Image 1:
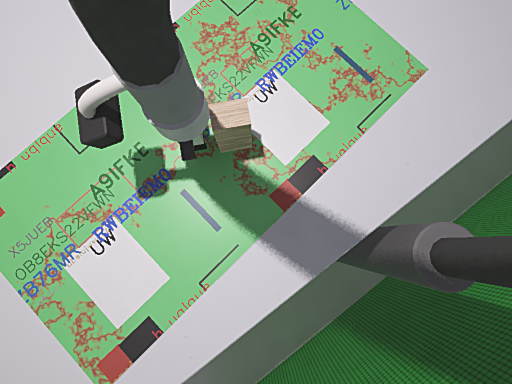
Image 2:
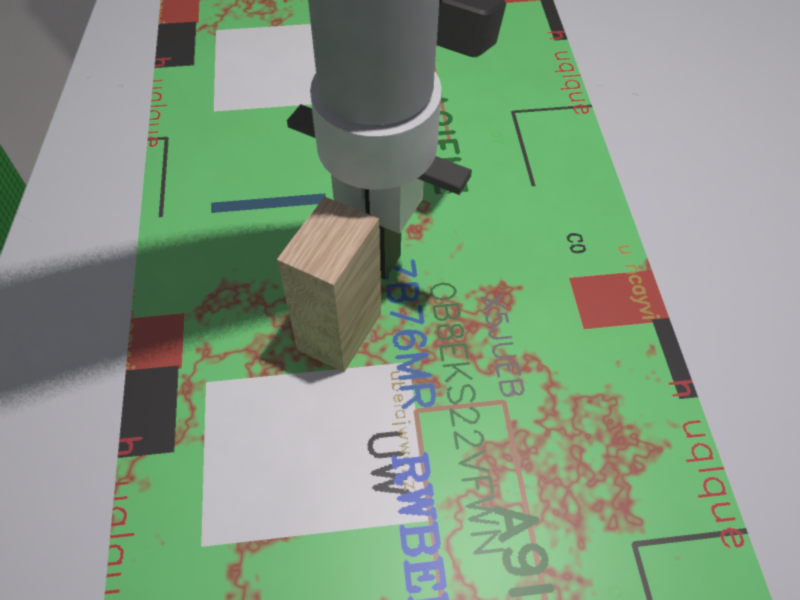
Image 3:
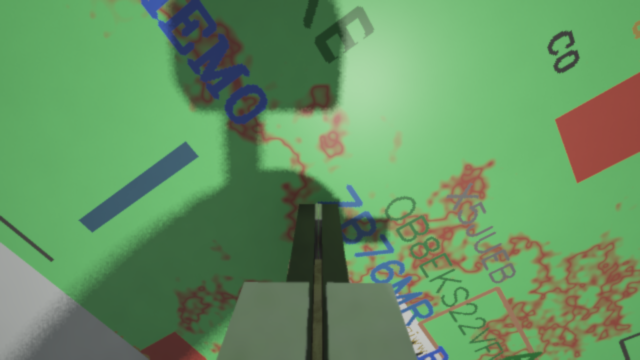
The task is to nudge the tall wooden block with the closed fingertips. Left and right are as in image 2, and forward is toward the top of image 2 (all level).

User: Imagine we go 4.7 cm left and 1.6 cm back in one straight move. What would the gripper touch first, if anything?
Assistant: The tall wooden block
